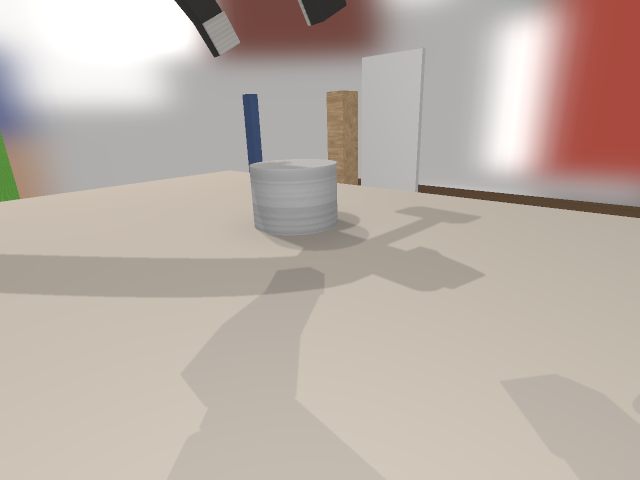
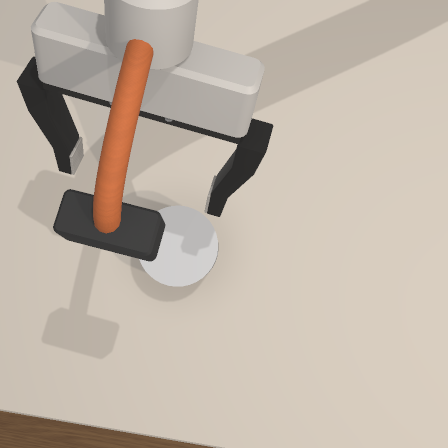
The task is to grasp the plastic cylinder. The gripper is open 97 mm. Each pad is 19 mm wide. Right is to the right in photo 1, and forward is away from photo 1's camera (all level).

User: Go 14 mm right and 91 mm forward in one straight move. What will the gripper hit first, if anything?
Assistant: Nothing
